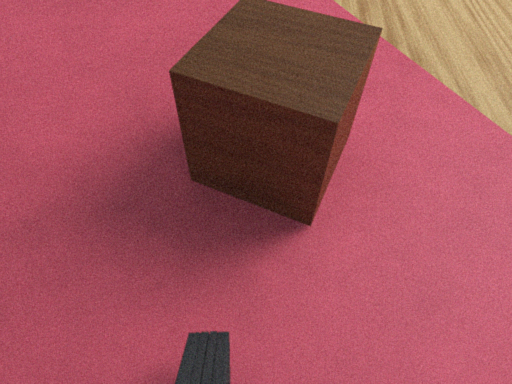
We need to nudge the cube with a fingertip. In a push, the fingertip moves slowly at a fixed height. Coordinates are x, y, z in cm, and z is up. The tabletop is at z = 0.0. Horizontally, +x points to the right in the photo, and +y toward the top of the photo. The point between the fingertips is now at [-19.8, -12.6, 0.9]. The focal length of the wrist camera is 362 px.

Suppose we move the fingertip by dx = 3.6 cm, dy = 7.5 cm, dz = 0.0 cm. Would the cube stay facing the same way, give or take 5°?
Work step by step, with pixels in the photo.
The push goes from [210, 362] to [313, 161].
In the photo, it goes mostly up.
The center of mass is at [277, 111]. Projected to the push's height, it's at [275, 144].
The push's line passes right of the center of mass.
Pushing up, right of the center of mass, turns it counterclockwise.
Answer: No
